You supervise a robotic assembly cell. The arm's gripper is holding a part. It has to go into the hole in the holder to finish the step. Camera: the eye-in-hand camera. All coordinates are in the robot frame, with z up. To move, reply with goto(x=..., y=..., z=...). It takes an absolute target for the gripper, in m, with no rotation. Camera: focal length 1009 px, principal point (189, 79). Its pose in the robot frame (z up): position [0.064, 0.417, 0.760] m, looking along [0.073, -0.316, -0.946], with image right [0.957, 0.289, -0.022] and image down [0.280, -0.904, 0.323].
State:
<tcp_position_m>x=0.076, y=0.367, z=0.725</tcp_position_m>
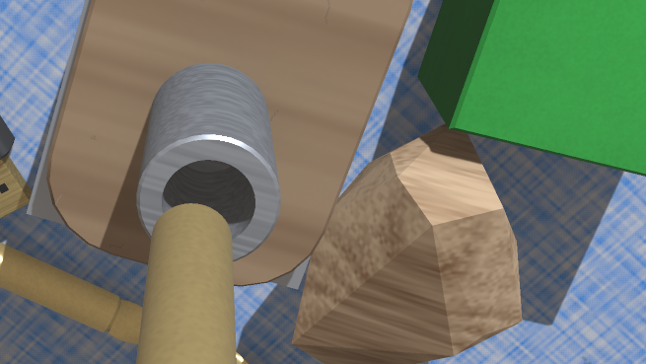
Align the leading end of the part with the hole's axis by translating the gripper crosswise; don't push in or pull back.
goto(x=0.077, y=0.369, z=0.725)

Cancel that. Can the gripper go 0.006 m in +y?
goto(x=0.076, y=0.373, z=0.725)
